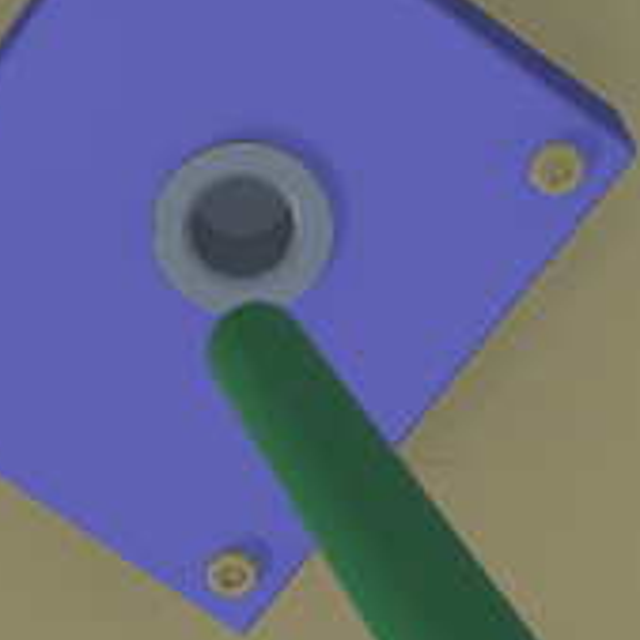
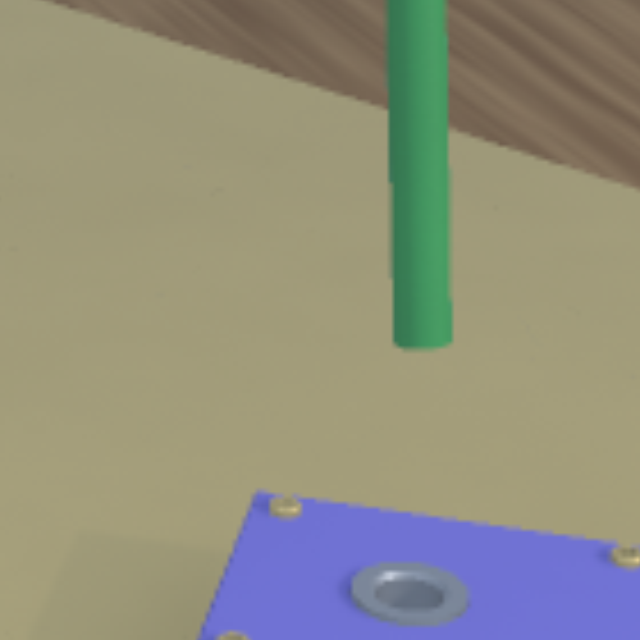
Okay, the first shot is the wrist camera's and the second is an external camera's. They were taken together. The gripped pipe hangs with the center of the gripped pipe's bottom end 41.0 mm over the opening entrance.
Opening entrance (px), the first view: (242, 230)
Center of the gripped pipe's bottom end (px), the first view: (255, 349)
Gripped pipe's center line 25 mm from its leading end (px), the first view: (321, 446)
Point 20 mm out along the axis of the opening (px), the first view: (244, 295)
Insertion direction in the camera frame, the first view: [0.03, -0.43, 0.90]
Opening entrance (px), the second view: (410, 590)
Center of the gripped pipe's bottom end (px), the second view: (422, 341)
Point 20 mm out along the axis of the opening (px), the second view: (423, 471)
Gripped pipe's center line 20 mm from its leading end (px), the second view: (419, 204)
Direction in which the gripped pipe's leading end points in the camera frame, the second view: [0.10, 0.92, 0.38]
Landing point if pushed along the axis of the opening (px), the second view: (394, 590)
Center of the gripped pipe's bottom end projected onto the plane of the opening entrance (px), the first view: (249, 208)
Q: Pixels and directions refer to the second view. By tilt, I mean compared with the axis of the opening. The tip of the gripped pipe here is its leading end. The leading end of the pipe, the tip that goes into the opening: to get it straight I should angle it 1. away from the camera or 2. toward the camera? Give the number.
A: 1
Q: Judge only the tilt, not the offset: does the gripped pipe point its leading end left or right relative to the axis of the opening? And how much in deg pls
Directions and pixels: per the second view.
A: 7° right
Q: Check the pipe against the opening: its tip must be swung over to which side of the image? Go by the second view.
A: Left
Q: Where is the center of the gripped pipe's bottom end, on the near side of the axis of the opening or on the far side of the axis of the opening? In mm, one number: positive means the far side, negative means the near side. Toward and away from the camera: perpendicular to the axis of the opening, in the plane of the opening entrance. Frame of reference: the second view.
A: -0.6
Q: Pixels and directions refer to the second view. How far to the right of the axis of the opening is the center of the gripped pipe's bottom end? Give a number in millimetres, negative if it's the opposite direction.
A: -2.2
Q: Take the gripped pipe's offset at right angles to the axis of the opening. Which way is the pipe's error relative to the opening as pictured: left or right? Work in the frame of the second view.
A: Left
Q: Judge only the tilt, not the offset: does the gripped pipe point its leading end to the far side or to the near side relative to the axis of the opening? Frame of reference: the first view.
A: Far side
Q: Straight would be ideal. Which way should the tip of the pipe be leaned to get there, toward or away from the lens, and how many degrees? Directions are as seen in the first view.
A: Toward the lens, 2°
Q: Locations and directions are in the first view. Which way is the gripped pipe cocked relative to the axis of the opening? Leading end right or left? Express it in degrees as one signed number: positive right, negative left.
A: -10
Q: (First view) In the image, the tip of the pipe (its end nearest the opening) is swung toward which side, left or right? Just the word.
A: left
